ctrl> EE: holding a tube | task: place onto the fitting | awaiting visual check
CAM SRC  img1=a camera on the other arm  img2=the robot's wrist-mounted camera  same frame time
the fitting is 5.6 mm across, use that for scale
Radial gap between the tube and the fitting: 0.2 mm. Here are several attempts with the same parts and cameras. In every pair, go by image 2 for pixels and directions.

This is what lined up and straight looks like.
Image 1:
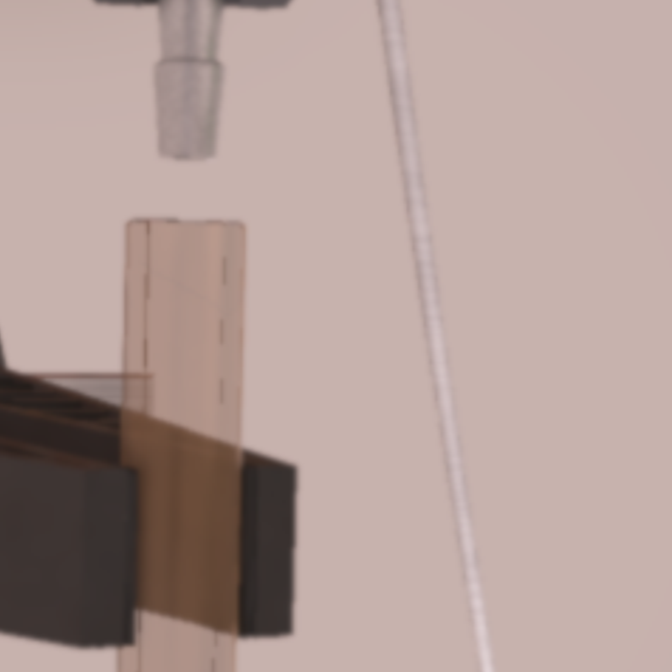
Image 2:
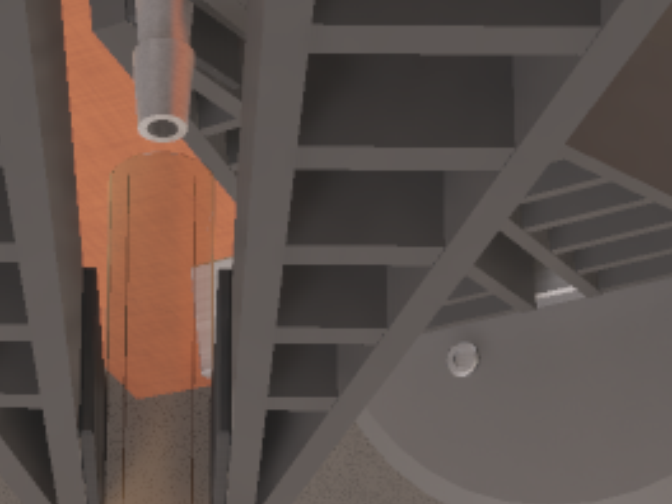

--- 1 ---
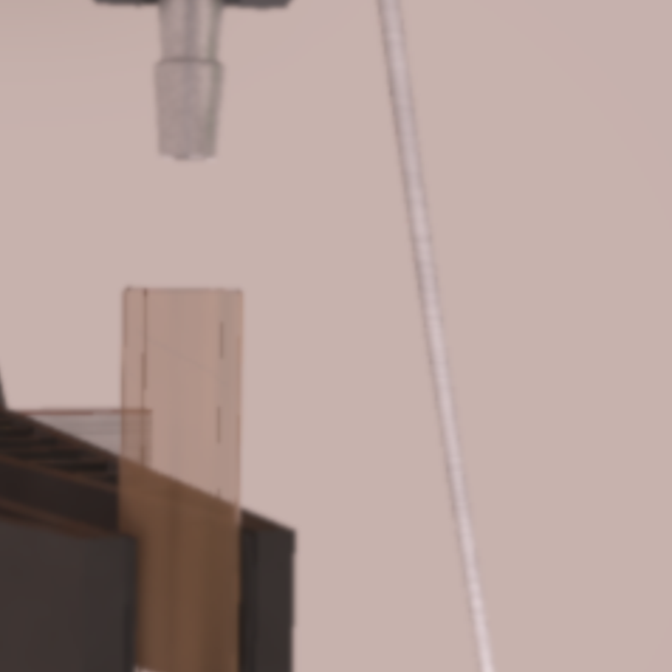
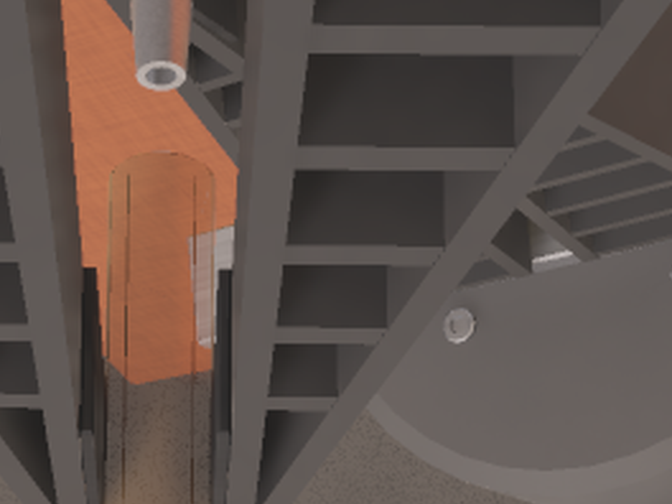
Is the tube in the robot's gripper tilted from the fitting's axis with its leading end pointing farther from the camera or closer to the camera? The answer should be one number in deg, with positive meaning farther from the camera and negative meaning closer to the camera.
0.0
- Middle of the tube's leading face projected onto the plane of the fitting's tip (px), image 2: (162, 76)

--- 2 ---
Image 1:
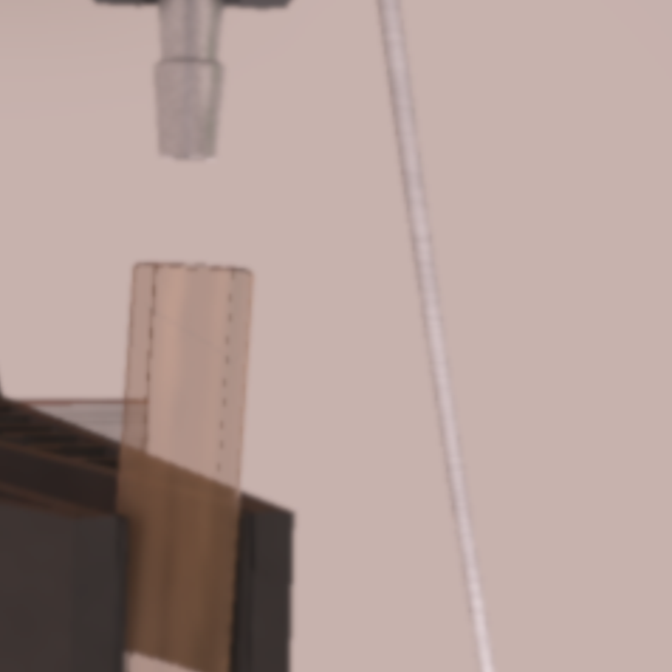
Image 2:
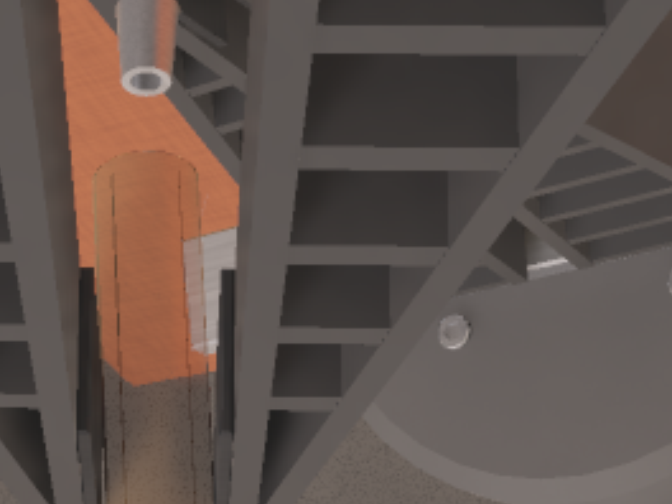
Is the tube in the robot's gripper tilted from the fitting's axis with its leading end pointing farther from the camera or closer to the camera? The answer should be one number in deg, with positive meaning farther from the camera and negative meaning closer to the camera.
-0.8
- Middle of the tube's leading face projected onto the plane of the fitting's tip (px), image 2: (146, 91)

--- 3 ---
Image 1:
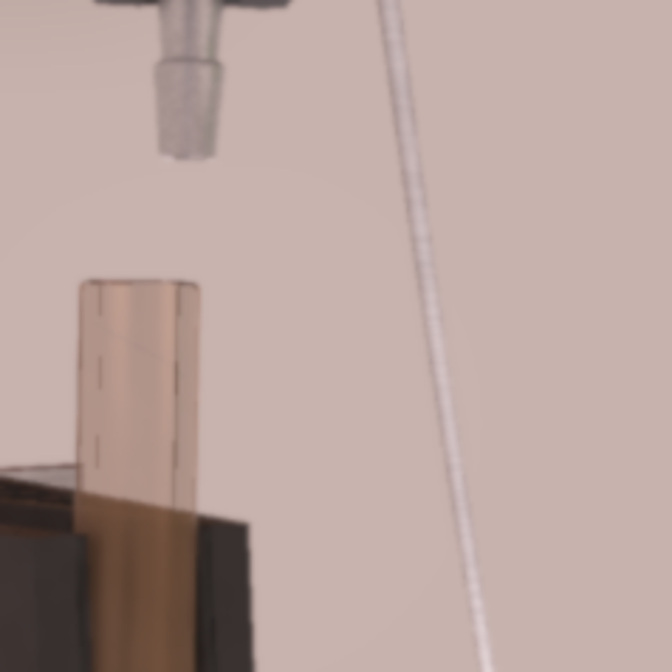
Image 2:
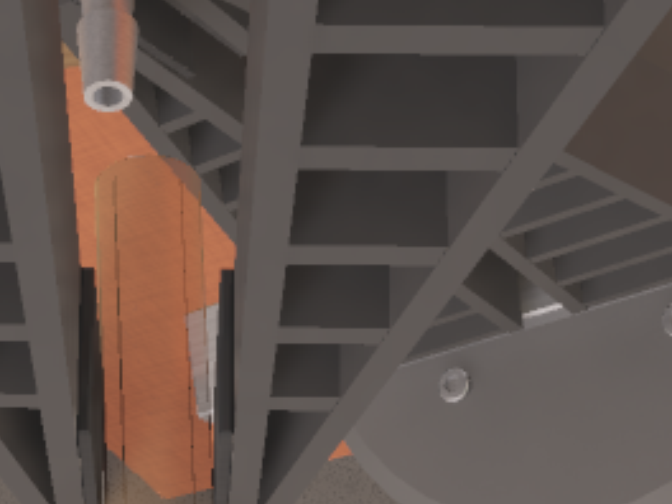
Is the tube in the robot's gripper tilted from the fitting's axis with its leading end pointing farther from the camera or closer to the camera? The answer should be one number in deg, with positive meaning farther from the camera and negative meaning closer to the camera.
-2.7
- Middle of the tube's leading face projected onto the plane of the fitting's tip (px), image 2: (146, 89)

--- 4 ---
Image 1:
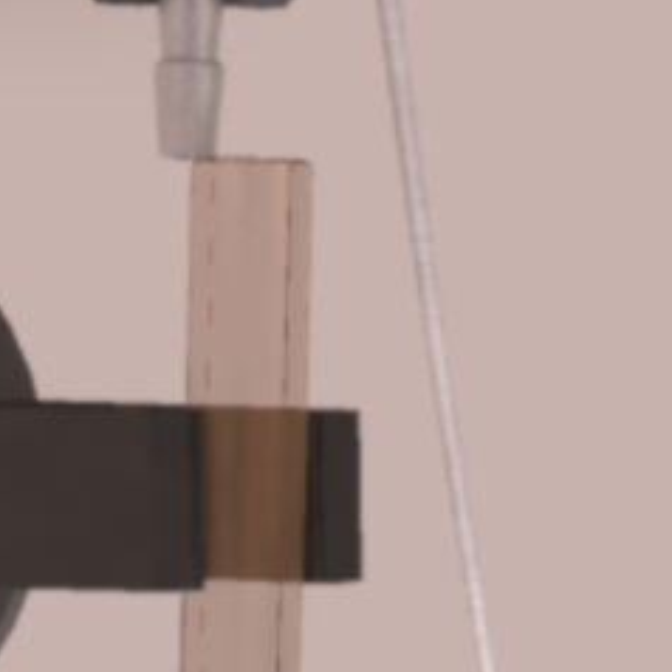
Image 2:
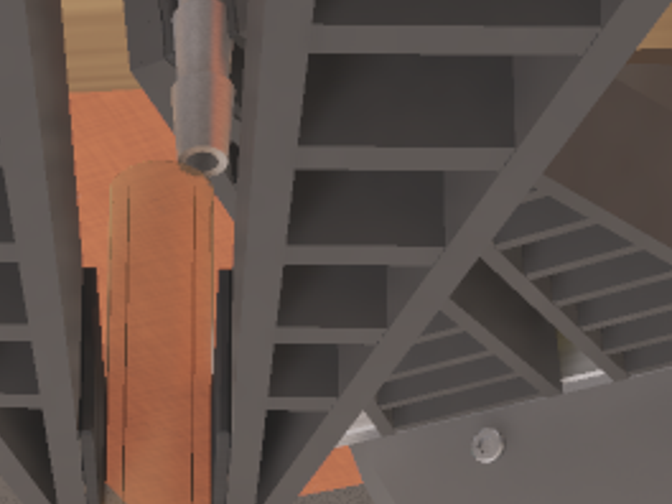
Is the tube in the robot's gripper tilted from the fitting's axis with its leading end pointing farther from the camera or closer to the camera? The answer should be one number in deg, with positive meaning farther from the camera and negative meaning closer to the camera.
0.0
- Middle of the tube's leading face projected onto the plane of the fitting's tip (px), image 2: (162, 188)

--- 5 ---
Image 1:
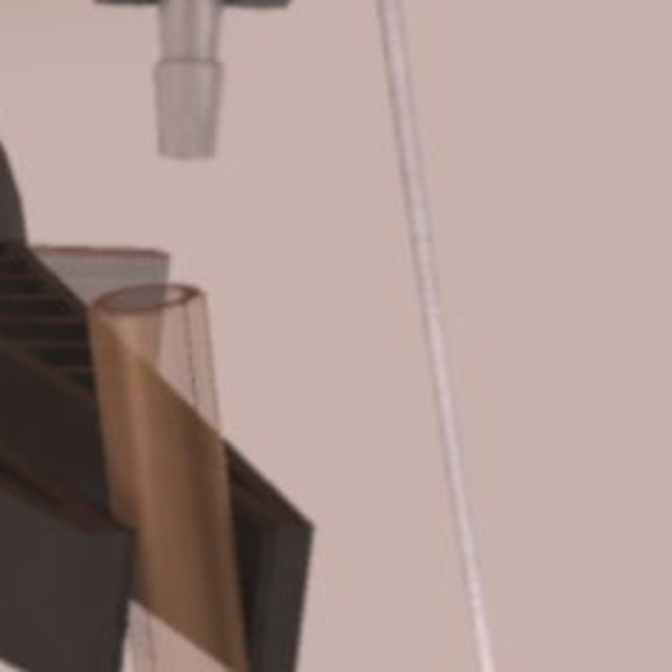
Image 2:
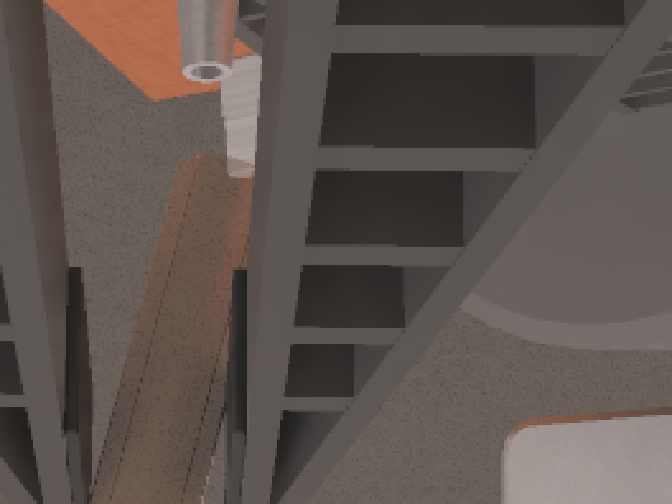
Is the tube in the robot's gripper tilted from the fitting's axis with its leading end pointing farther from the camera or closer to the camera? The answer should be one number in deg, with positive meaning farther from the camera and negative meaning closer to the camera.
+8.8
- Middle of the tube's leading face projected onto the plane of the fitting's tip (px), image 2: (229, 59)
